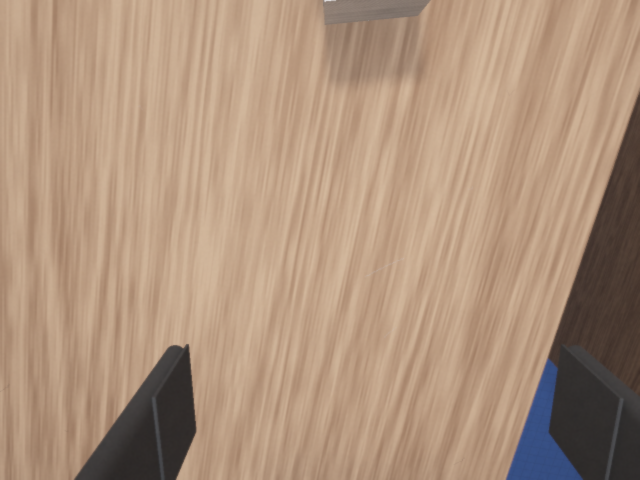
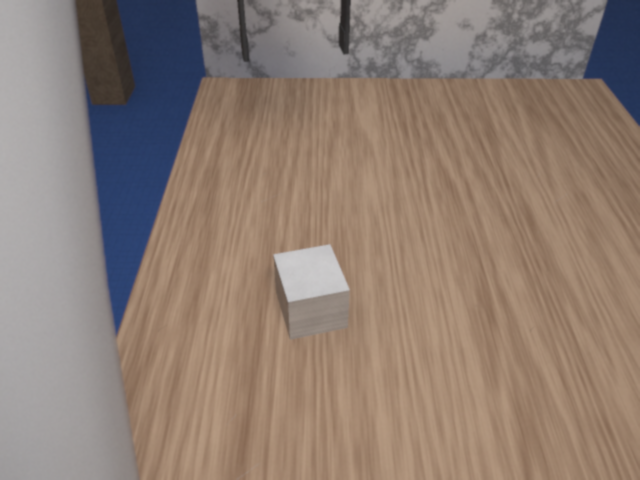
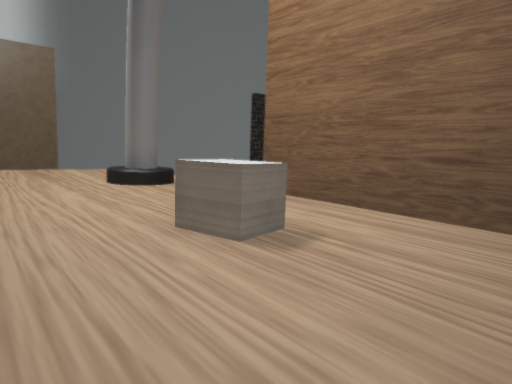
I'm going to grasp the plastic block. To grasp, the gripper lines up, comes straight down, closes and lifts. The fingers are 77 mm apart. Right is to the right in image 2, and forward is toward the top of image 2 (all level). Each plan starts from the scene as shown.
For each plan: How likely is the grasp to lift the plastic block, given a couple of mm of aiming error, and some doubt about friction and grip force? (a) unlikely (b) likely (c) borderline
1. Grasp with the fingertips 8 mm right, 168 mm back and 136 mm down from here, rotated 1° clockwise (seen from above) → c
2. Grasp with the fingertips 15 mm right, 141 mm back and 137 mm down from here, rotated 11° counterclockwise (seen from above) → b
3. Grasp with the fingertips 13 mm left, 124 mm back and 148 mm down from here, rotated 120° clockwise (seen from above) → a
